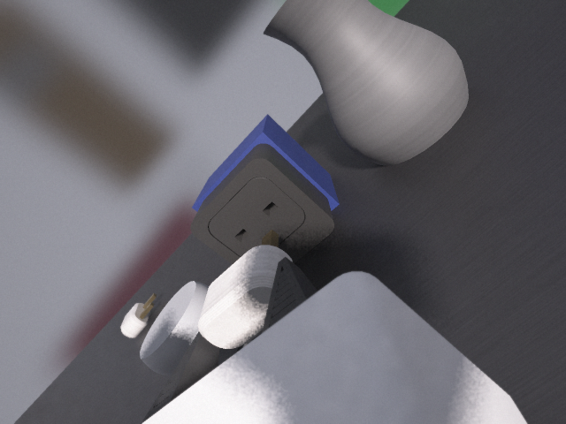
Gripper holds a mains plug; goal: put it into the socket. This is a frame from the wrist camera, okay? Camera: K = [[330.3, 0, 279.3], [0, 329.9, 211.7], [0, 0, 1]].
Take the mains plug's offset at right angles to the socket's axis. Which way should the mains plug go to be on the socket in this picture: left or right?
left

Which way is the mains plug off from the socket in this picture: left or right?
right

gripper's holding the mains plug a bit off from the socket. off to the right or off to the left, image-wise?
to the right

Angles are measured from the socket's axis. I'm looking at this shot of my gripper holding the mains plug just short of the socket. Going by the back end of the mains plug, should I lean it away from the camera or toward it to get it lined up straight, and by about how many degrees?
Toward the camera, 1.6°

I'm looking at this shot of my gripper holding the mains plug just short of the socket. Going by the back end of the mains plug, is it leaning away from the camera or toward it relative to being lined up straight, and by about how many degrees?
Away from the camera, 1.6°

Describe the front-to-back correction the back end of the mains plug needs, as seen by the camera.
Leaning toward the camera
